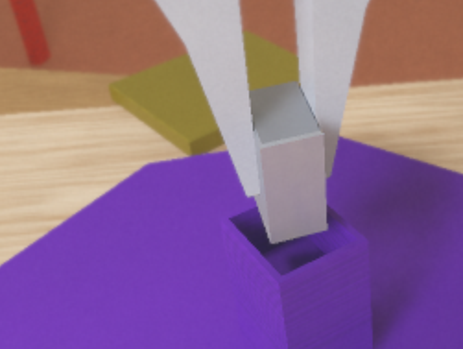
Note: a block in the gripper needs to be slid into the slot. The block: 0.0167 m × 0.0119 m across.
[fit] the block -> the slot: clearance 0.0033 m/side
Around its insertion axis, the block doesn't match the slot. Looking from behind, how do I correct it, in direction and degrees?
Counter-clockwise by 16°
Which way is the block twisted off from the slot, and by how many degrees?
Clockwise, 16°
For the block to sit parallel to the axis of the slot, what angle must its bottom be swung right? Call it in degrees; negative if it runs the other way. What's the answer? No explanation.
+1
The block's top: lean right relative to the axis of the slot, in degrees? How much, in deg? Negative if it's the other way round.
+1
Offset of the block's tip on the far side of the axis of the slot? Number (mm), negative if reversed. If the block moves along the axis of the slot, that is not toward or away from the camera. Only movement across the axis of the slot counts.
0
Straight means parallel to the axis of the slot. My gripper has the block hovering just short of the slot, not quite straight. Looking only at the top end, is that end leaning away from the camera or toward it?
Toward the camera.
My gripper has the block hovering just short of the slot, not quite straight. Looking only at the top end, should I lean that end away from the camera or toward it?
Away from the camera.
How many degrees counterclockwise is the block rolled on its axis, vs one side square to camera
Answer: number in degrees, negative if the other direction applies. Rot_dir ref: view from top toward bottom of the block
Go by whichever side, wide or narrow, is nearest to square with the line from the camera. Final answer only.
+12
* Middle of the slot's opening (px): (291,228)
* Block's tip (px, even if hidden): (288,210)
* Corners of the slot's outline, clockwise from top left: (228,218), (299,187), (357,239), (281,276)
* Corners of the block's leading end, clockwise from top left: (254,191), (302,179), (324,230), (273,243)
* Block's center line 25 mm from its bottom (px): (280,119)
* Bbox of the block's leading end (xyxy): [254, 179, 324, 243]
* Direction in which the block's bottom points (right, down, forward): [0.02, 0.70, 0.71]
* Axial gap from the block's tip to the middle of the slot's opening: 5 mm
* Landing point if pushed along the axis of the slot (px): (290,228)
